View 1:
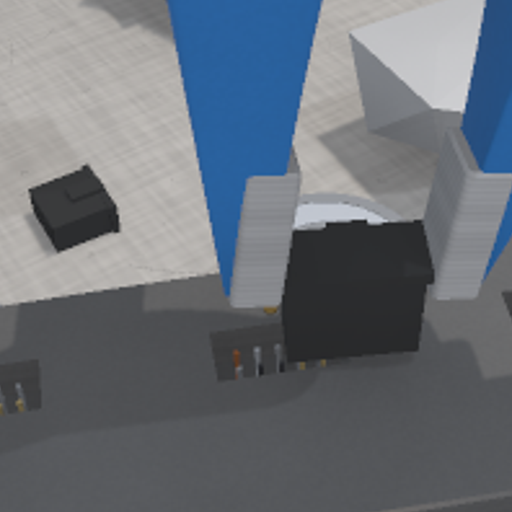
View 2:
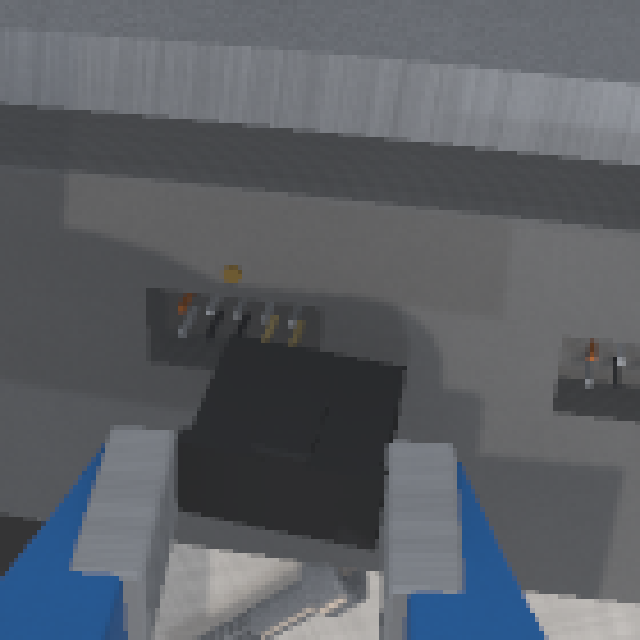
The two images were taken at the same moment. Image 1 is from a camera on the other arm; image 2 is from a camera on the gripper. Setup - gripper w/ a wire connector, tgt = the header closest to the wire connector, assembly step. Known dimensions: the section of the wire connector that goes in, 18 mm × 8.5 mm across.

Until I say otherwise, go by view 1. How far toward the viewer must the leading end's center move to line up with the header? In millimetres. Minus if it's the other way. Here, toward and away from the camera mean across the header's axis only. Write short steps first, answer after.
View 1: leading end at (348, 332), header at (279, 347)
View 2: leading end at (315, 380), header at (232, 335)
Let g be the gap along the axis, d the offset away from view 1's camera, and s the offset to the right in view 1
s ≈ 9.7 mm
In view 1 it looks 1.7 mm out along the axis: 0.66 g + 0.75 d - 0.03 s = 1.7
In view 2 it looks 0.5 mm out along the axis: 0.56 g - 0.82 d - 0.16 s = 0.5
Solving: g = 3.3 mm, d = -0.2 mm
So: -0.2

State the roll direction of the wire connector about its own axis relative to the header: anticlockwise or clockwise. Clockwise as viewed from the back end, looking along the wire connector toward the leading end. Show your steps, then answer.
Across its leading end, its midline runs from (284, 339) to (413, 327)
Matched to the header, that would run from (284, 342) to (412, 323)
So it's rolled about 4° clockwise
So: clockwise

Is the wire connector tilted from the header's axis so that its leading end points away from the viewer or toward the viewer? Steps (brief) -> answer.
If it were straight, the wire connector would be seen about 42° from end-on
It's seen about 35° from end-on
Its back end leans 42 - 35 = 7° toward the viewer, so its leading end points away from the viewer
So: away

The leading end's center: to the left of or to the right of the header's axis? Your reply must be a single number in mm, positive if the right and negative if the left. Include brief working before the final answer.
Leading end at (348, 332), header at (279, 347)
Gap along the axis ≈ 3.3 mm
Pushed straight in, it lands at (348, 348)
Its miss has a component of 69.0 px to the right
Scale that way ≈ 7.13 px/mm
Offset = 69.0 / 7.13 = 9.7 mm
So: +9.7

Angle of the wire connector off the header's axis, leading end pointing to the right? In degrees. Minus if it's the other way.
0

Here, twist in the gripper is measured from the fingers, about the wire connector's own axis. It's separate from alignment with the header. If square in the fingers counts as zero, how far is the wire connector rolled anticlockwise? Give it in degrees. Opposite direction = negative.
-3
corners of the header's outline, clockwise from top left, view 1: (208, 332), (338, 314), (351, 362), (218, 381)
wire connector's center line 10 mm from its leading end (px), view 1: (351, 288)
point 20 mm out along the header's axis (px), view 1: (275, 244)
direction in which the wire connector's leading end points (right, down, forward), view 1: [0.05, 0.51, 0.86]
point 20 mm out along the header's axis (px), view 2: (181, 444)
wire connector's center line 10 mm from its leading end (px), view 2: (294, 444)
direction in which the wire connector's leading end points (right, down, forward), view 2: [0.20, -0.56, 0.81]
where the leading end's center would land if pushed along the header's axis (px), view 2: (321, 364)

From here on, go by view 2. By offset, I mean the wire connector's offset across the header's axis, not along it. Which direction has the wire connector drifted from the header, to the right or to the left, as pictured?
It has drifted to the right.
